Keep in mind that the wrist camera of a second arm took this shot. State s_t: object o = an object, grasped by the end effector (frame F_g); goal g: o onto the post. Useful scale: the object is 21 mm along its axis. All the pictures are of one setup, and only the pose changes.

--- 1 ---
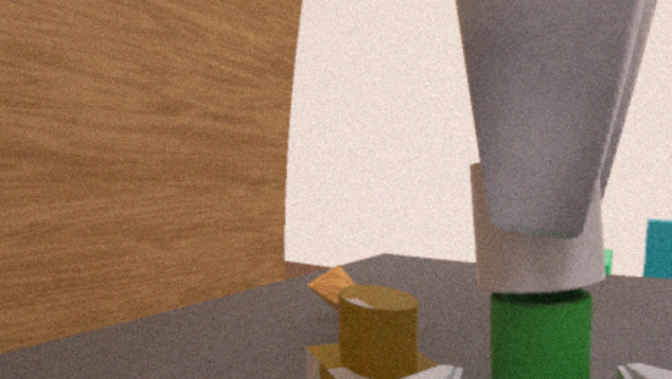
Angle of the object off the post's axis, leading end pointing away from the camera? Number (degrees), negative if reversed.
-2

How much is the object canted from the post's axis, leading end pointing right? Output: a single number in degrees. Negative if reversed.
4

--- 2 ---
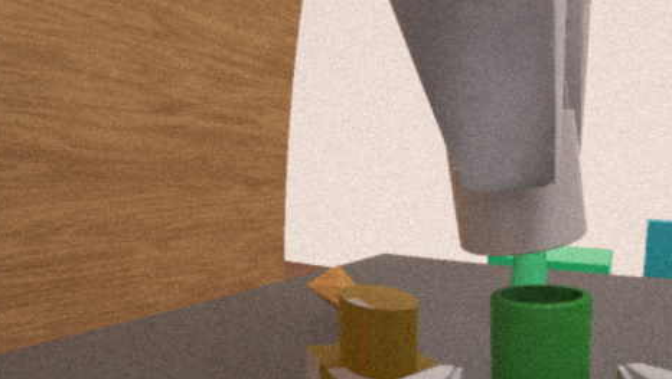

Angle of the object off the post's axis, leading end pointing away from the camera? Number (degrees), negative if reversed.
8

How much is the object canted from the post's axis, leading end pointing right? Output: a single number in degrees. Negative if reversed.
7

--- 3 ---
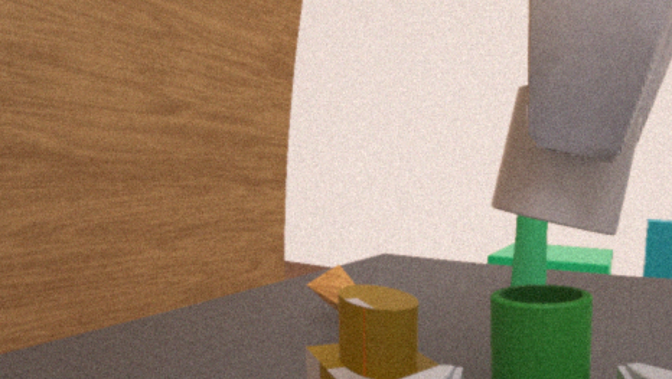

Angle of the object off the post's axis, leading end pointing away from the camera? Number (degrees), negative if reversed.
-2

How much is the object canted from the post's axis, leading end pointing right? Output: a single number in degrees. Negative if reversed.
-13

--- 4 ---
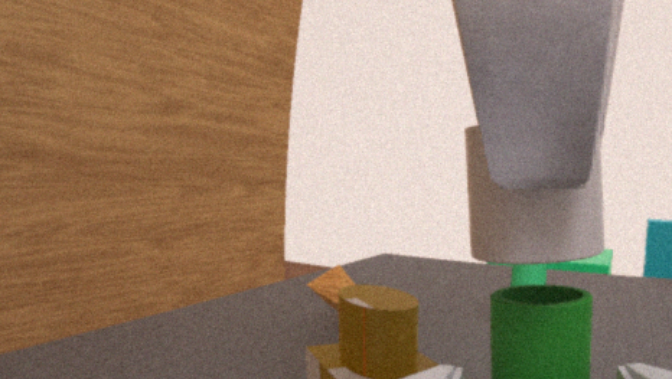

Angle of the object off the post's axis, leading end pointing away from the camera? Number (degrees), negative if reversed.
1

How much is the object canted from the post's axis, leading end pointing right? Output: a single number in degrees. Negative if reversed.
3

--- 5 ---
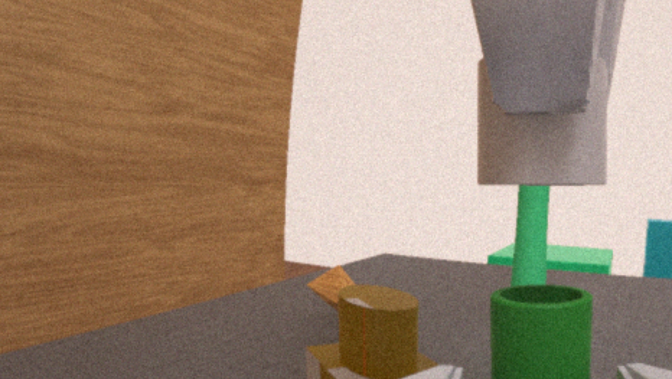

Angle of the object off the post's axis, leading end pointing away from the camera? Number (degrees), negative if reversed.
0

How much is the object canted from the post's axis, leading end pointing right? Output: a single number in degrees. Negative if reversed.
0

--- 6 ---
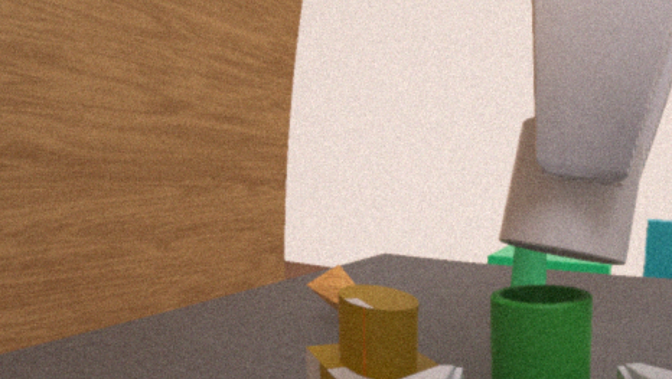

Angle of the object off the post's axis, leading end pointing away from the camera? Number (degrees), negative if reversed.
-11

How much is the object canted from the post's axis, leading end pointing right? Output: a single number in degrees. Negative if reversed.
-11

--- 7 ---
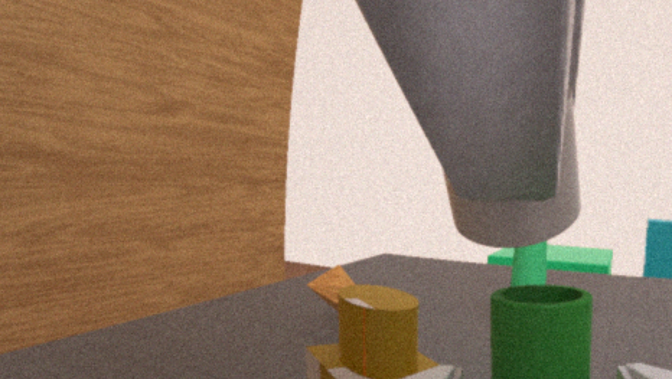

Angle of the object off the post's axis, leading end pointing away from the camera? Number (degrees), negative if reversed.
29

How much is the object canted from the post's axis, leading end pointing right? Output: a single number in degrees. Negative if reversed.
6
